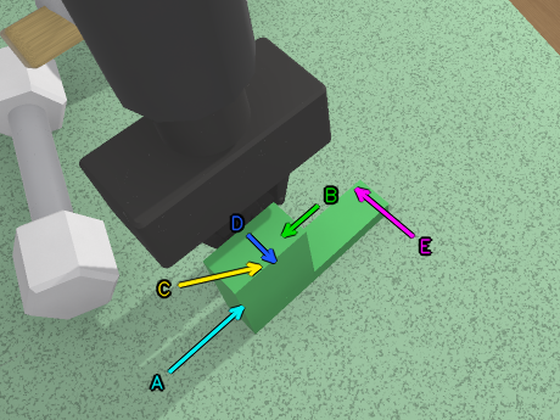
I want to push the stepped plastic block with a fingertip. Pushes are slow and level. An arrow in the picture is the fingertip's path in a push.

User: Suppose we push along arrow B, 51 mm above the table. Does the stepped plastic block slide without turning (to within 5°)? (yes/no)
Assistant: yes
